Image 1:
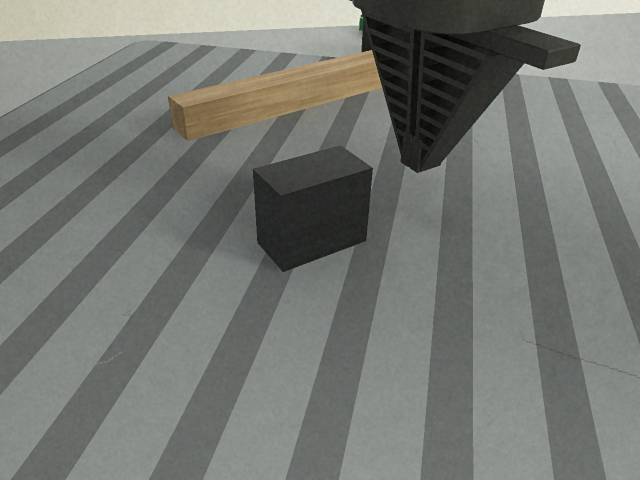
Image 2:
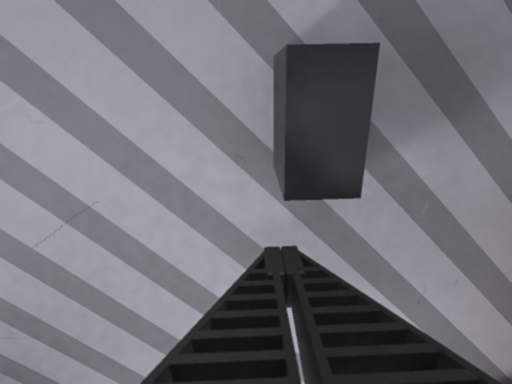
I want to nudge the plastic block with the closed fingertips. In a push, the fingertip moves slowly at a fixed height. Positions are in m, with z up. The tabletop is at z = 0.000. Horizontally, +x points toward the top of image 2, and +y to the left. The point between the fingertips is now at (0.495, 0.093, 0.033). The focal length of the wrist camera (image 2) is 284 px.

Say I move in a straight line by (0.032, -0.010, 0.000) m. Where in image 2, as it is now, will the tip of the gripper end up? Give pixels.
(312, 181)

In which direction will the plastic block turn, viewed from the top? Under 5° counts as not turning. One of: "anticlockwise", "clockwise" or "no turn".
no turn

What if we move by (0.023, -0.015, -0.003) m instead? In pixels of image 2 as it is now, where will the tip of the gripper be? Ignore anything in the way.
(323, 201)
